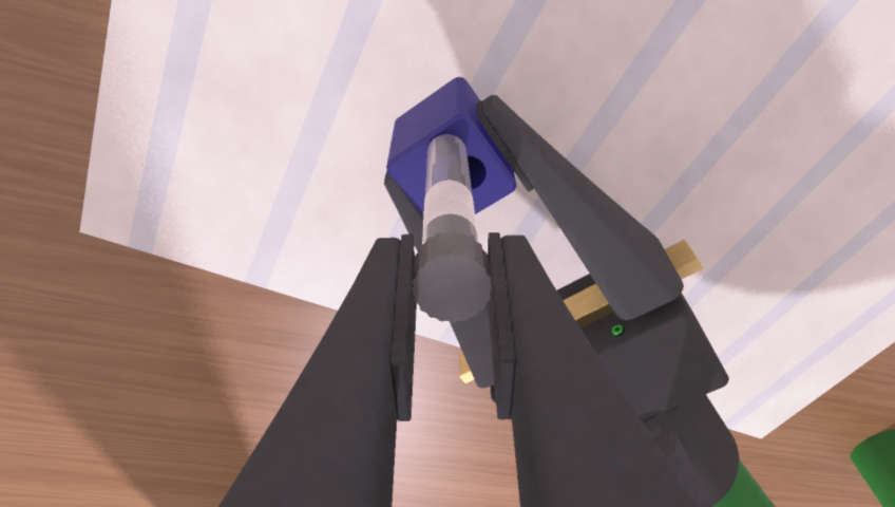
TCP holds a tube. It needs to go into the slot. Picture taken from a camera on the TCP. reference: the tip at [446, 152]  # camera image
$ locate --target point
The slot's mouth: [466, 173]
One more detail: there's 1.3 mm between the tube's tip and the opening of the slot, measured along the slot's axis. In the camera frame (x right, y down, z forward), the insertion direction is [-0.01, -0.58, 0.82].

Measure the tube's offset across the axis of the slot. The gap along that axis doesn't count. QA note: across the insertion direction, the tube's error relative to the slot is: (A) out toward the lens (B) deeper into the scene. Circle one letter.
A
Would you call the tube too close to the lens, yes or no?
Yes
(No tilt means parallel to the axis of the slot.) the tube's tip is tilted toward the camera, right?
no
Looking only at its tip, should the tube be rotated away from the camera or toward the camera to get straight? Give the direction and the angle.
Toward the camera, 6°
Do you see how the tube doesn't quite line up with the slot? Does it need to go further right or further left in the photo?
It needs to go further right.
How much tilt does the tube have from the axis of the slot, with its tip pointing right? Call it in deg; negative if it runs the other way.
-1
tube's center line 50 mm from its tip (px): [449, 217]
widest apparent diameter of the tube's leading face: 35 px
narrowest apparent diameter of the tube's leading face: 33 px
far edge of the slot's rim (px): [467, 190]
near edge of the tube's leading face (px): [446, 135]
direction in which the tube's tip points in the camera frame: [-0.02, -0.48, 0.88]
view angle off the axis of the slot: 27 degrees
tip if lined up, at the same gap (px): [466, 175]
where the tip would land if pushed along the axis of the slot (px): [446, 150]
